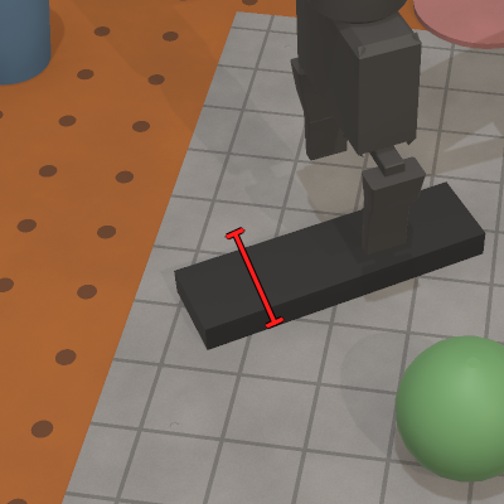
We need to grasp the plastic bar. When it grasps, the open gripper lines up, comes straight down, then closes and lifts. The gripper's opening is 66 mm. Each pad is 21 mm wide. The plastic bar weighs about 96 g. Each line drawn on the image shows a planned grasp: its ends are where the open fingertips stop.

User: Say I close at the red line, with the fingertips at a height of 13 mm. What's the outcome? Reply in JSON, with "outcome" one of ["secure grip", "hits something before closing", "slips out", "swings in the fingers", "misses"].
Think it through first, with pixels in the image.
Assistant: Open fingertips: [235, 233] and [274, 322]
Way in: clear.
The fingers overlap it by 3 mm from their tips.
Width at the pads: 44 mm
Once gripped, the pads press on it head-on.
Weight: about 96 g
Center of mass: [332, 262], 43 mm horizontally from the middle of where it's gripped
The pads can hold that.
Answer: {"outcome": "secure grip"}
